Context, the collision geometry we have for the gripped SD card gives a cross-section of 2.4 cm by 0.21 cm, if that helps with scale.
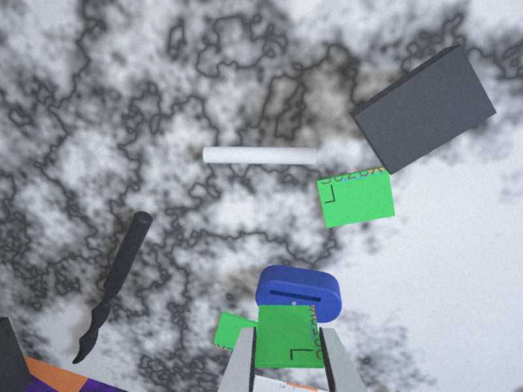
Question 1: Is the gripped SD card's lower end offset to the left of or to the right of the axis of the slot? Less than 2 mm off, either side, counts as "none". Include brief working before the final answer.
Leading end at (286, 307), slot at (295, 295)
Gap along the axis ≈ 13.7 mm
Pushed straight in, it lands at (288, 288)
Its miss has a component of 7.7 px to the left
Scale that way ≈ 2.1 px/mm
Offset = 7.7 / 2.1 = 3.7 mm
=> Left

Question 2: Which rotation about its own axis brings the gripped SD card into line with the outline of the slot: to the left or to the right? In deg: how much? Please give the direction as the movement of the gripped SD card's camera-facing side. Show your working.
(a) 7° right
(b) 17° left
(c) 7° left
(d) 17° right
Across its leading end, its midline runs from (258, 306) to (313, 307)
Matched to the slot, that would run from (259, 304) to (313, 309)
So it's rolled about 7° to the left
=> a

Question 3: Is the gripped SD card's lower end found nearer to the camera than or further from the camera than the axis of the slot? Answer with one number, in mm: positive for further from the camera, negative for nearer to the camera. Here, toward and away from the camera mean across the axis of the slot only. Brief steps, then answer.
Leading end at (286, 307), slot at (295, 295)
Gap along the axis ≈ 13.7 mm
Pushed straight in, it lands at (288, 288)
Its miss has a component of 6.4 px nearer to the camera
Scale that way ≈ 1.78 px/mm
Offset = 6.4 / 1.78 = 3.6 mm
=> -3.6
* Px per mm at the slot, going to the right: 2.1
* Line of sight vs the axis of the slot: 35°
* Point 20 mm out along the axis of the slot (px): (293, 324)
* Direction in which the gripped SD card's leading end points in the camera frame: [0.04, -0.33, 0.94]
